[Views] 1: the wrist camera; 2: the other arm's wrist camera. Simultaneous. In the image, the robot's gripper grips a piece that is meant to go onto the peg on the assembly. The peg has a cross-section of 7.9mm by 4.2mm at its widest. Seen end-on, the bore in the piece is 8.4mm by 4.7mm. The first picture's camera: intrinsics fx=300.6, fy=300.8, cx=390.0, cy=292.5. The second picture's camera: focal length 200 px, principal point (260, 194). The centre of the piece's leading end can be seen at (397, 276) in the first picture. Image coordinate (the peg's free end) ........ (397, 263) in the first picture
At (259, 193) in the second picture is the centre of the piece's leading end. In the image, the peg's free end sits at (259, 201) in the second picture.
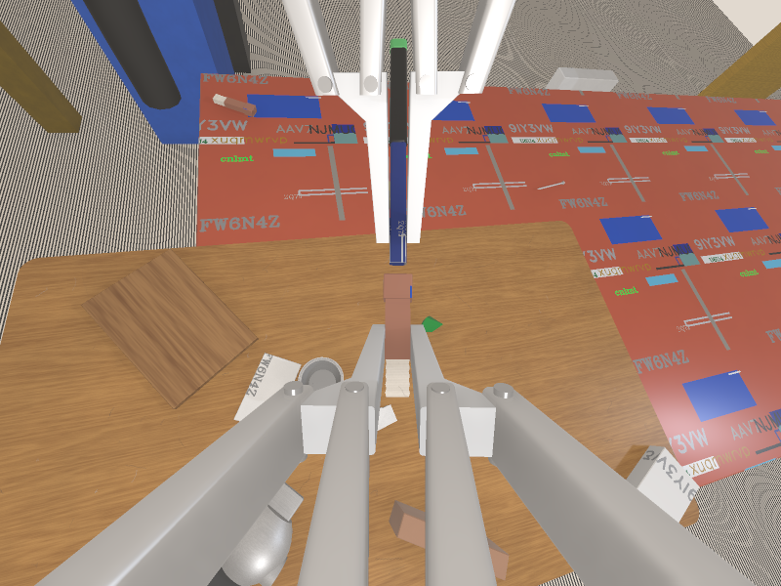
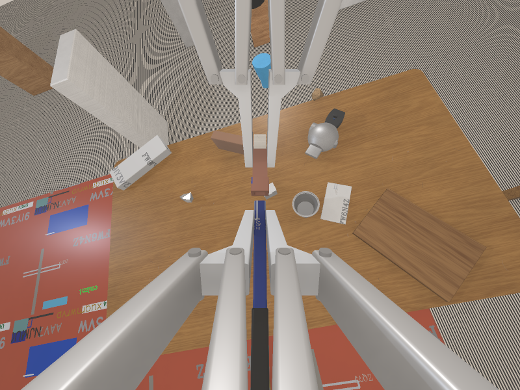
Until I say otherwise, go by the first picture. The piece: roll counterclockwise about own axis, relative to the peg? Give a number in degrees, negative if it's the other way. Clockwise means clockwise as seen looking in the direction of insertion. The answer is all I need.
0
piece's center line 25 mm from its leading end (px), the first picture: (397, 331)
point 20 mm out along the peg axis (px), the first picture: (397, 306)
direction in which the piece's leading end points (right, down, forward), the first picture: [0.01, -0.97, 0.25]
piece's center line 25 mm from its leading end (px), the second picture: (259, 163)
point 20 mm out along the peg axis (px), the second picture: (259, 176)
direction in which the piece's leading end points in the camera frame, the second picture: [0.00, 0.91, -0.42]
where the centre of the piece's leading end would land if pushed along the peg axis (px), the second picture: (259, 201)
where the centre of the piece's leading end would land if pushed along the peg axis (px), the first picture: (397, 263)
